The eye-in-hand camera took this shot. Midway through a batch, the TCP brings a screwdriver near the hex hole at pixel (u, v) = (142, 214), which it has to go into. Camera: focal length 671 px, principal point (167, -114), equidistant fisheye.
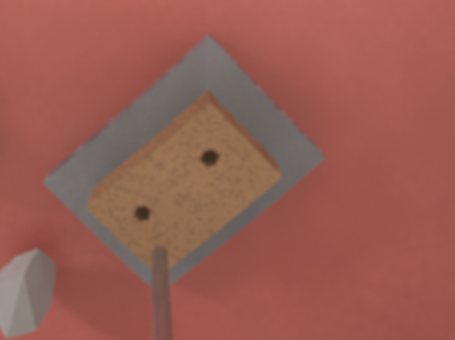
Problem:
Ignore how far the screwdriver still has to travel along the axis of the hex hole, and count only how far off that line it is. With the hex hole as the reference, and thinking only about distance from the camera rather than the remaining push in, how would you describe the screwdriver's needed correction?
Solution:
Closer to the camera
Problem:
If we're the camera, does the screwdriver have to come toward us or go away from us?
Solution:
toward us
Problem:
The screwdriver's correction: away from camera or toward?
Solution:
Toward the camera.
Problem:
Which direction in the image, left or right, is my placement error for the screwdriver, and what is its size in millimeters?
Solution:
Right, 5.5 mm
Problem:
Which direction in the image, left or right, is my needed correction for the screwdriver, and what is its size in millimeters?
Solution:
Left, 5.5 mm
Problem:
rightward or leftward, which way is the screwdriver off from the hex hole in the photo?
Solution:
rightward
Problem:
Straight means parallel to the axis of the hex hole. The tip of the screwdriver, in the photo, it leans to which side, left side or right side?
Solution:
left
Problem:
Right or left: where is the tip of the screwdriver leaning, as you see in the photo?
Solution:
left
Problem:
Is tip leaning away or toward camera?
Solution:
toward
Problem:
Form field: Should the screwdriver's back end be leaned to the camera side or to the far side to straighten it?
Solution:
The back end should be leaned 8° to the camera side.
